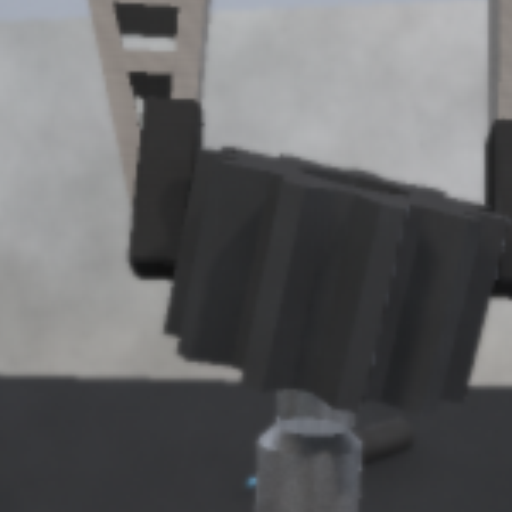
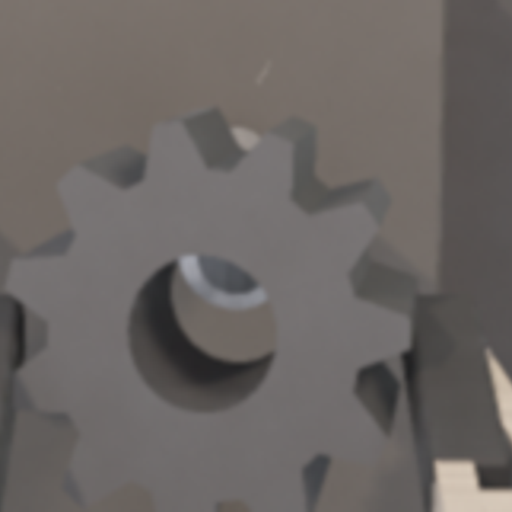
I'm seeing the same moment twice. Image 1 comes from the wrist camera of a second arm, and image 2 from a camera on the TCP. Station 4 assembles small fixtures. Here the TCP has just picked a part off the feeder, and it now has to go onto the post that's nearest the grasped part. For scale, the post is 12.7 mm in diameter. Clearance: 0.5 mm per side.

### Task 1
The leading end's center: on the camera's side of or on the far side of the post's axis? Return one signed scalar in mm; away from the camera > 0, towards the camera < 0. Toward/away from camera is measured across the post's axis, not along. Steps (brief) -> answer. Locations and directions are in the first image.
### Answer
The first image: leading end at (315, 360), post at (311, 426)
The second image: leading end at (236, 292), post at (236, 253)
Let g be the gap along the axis, d the offset away from the first image's camera, and s the offset to the right in the first image
s ≈ 0.0 mm
In the first image it looks 8.1 mm out along the axis: 0.97 g + 0.23 d = 8.1
In the second image it looks 3.8 mm out along the axis: 0.23 g + 0.97 d - 0.08 s = 3.8
Solving: g = 7.9 mm, d = 2.1 mm
Final answer: 2.1
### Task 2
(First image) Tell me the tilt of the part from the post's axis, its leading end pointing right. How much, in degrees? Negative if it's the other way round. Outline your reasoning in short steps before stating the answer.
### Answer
Leading end at (315, 360)
20 mm back along its center line: (350, 202)
If it were straight, that would be at (324, 197)
The difference has a component of 26.2 px right
At about 8.32 px/mm, that's 26.2 / 8.32 = 3.1 mm
Its tail end leans asin(3.1 / 20) = 9° that way, so its leading end points left
Final answer: -9
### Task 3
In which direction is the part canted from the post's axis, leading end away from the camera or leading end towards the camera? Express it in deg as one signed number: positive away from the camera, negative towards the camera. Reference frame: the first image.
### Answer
5
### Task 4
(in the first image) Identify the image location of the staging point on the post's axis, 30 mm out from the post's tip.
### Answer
(325, 179)
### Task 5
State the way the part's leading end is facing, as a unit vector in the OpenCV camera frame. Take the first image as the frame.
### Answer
[-0.22, 0.96, 0.20]
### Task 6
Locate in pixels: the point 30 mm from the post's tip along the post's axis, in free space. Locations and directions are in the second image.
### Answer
(241, 331)
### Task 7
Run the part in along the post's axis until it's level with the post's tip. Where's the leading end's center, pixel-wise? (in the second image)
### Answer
(235, 273)
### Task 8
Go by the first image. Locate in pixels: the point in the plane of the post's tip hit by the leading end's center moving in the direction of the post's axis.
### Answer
(311, 422)
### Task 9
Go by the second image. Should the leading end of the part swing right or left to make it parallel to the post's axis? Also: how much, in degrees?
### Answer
9° left
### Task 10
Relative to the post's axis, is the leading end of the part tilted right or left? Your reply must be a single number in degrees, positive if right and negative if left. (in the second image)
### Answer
9
